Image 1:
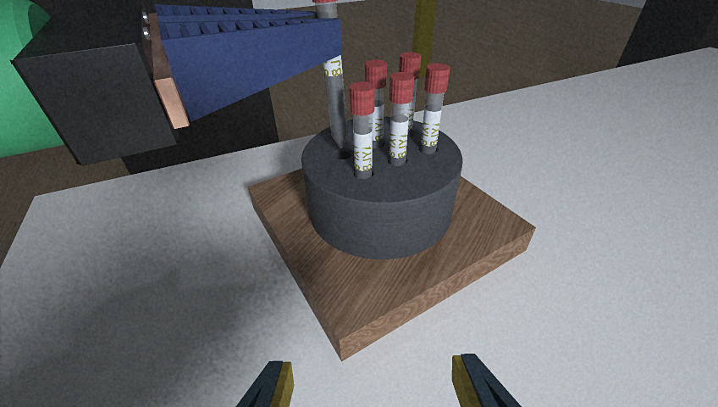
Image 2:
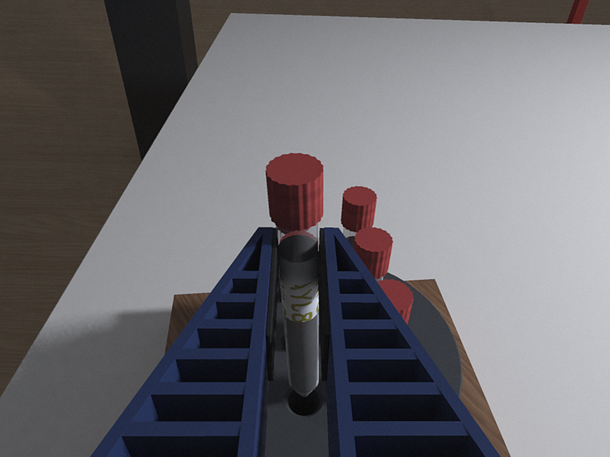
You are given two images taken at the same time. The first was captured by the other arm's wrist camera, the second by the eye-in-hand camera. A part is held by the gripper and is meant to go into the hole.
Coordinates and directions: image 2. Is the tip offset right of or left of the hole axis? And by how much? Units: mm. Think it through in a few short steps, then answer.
Tip at (304, 393), hole at (303, 399)
Gap along the axis ≈ 5.4 mm
Pushed straight in, it lands at (304, 401)
Its miss has a component of 0.2 px right
Scale that way ≈ 2.57 px/mm
Offset = 0.2 / 2.57 = 0.1 mm
=> right, 0.1 mm
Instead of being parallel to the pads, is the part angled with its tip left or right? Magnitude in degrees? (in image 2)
right, 2°
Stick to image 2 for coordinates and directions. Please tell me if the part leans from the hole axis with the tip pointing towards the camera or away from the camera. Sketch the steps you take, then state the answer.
Tip at (304, 393)
50 mm back along its center line: (300, 309)
If it were straight, that would be at (306, 305)
The difference has a component of 3.6 px towards the camera
At about 2.44 px/mm, that's 3.6 / 2.44 = 1.5 mm
Its tail end leans asin(1.5 / 50) = 2° that way, so its tip points away from the camera
=> away
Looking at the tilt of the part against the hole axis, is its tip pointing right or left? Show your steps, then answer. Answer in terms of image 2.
Tip at (304, 393)
50 mm back along its center line: (300, 309)
If it were straight, that would be at (306, 305)
The difference has a component of 5.7 px left
At about 3.19 px/mm, that's 5.7 / 3.19 = 1.8 mm
Its tail end leans asin(1.8 / 50) = 2° that way, so its tip points right
=> right
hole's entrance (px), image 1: (342, 153)
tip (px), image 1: (341, 147)
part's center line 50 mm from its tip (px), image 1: (333, 74)
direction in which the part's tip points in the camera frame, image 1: [0.06, 0.78, 0.63]
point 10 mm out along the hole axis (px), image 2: (304, 384)
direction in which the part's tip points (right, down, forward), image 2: [0.02, 0.76, 0.65]
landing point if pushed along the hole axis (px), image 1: (341, 154)
